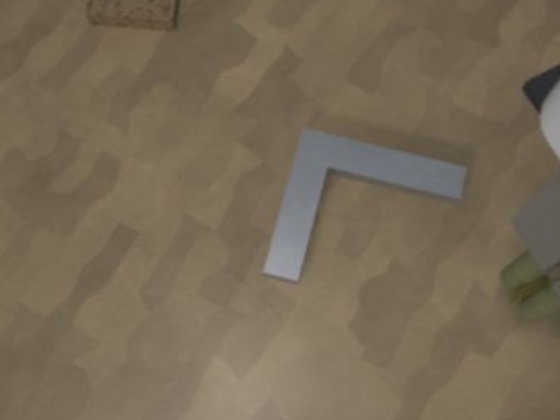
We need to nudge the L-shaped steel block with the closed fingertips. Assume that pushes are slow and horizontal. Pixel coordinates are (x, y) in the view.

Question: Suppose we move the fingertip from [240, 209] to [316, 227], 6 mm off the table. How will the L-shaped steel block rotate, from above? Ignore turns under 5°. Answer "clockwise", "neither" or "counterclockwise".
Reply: counterclockwise
